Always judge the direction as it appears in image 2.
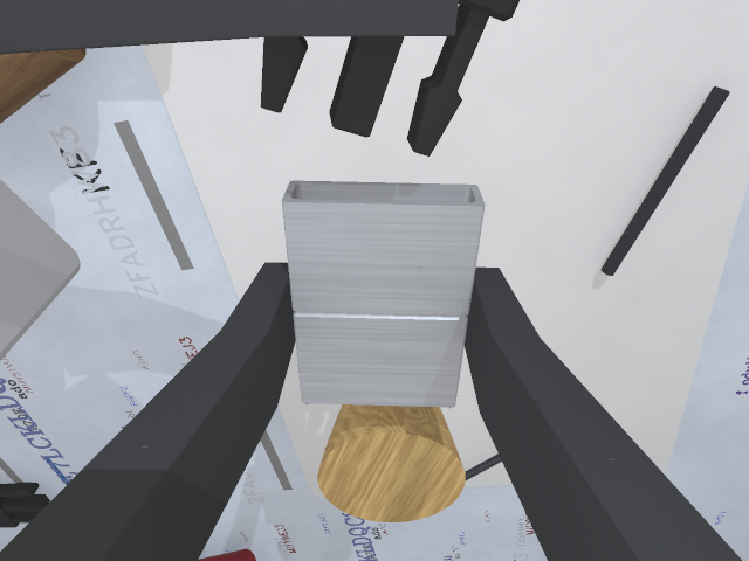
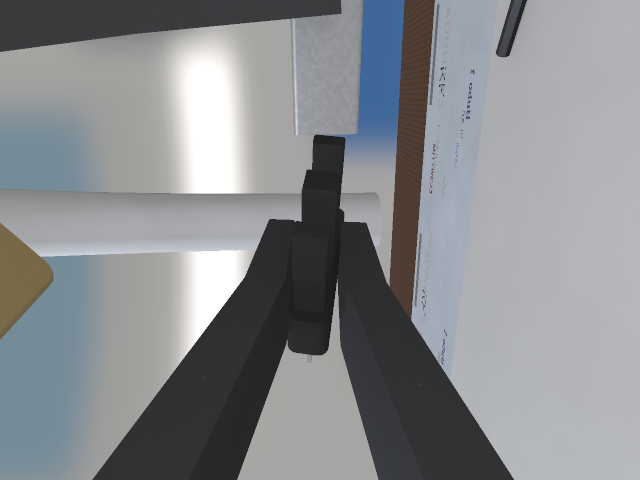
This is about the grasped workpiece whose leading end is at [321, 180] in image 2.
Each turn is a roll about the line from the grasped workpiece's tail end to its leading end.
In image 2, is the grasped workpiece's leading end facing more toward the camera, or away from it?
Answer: toward
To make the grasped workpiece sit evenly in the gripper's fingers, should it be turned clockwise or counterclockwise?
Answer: counterclockwise
